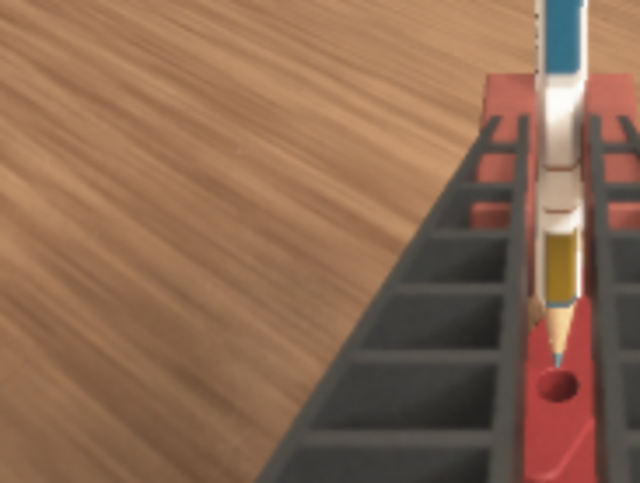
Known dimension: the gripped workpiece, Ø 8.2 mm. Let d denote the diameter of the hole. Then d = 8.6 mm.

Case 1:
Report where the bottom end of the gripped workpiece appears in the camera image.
(557, 365)
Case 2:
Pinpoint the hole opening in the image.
(556, 384)
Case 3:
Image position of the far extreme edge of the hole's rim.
(556, 368)
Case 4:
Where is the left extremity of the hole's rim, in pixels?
(535, 384)
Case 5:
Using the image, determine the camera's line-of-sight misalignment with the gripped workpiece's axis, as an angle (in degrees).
43 degrees
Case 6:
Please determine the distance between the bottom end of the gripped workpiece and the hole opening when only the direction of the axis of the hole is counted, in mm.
4 mm
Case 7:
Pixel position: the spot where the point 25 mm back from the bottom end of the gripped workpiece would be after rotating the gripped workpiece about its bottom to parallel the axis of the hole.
(557, 271)
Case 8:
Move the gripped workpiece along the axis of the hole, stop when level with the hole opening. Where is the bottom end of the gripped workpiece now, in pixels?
(557, 379)
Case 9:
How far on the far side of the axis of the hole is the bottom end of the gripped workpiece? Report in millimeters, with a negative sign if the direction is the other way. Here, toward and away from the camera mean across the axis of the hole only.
+1
